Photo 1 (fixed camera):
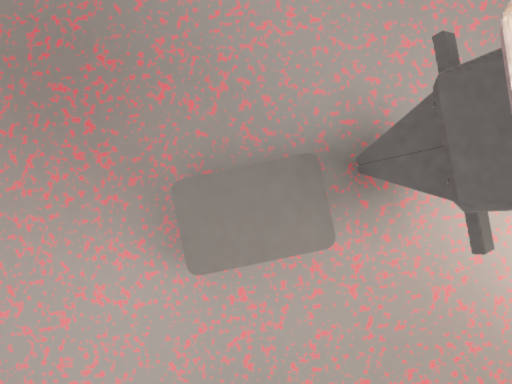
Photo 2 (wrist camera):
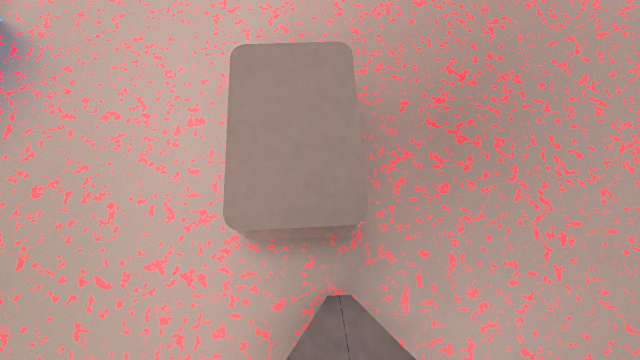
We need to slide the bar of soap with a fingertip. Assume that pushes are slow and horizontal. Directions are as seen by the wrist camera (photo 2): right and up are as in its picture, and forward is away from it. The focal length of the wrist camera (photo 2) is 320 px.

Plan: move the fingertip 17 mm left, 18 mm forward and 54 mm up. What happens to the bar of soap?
It slides along with almost no turn.
